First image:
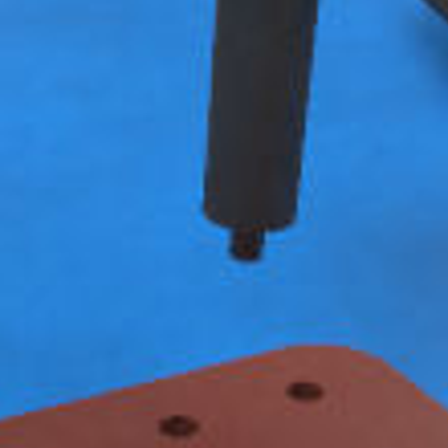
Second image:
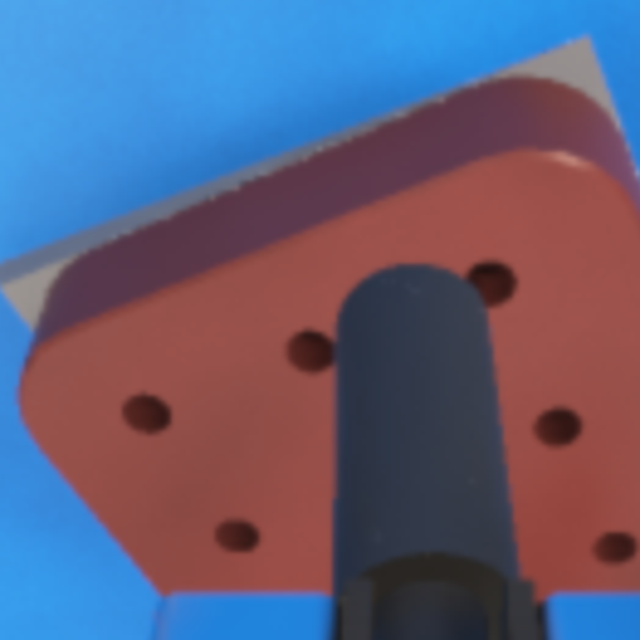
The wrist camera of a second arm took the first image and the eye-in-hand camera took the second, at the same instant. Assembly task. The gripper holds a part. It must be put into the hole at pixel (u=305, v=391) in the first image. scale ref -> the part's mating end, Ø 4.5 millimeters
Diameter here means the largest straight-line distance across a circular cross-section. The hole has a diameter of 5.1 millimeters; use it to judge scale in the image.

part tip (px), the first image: (245, 255)
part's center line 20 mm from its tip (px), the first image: (258, 107)
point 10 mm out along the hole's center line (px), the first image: (310, 325)
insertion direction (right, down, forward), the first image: [-0.08, 0.84, 0.54]
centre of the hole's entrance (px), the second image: (489, 284)
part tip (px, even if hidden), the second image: (410, 288)
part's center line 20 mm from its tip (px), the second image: (418, 444)
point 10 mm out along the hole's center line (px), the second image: (494, 347)
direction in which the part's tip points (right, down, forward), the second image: [-0.02, -0.71, 0.70]
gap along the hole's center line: 15.2 mm
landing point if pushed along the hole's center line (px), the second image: (410, 192)
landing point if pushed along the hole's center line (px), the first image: (240, 356)
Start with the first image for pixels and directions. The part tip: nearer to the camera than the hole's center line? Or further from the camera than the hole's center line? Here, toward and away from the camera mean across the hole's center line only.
further
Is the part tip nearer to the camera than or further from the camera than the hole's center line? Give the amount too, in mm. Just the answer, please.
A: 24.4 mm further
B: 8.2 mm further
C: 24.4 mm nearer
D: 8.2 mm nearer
B
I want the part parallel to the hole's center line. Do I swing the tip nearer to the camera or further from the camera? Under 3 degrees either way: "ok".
ok
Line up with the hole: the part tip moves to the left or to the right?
right
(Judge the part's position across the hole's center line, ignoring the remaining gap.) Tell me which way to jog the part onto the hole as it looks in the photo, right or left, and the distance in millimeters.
Right, 9.0 millimeters
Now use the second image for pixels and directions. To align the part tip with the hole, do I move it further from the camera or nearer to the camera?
further
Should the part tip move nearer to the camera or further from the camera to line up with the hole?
further
